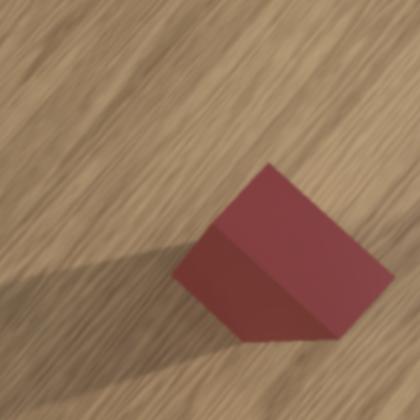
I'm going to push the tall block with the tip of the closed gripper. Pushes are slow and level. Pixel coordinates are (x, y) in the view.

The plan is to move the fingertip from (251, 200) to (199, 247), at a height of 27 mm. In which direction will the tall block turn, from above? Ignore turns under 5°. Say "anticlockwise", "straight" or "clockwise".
anticlockwise
